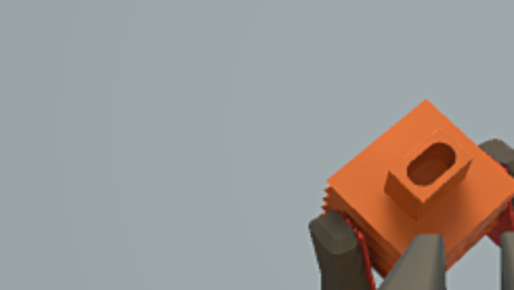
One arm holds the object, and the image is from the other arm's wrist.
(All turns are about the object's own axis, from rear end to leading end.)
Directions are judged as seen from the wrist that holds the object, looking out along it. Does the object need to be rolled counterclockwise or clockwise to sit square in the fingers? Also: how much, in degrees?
Counterclockwise, 16 degrees

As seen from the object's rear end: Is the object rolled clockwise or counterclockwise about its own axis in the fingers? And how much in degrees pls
Clockwise, 16 degrees

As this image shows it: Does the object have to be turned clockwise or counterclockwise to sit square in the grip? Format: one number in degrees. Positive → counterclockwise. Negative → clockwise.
-16

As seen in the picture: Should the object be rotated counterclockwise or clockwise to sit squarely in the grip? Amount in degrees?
Clockwise, 16 degrees
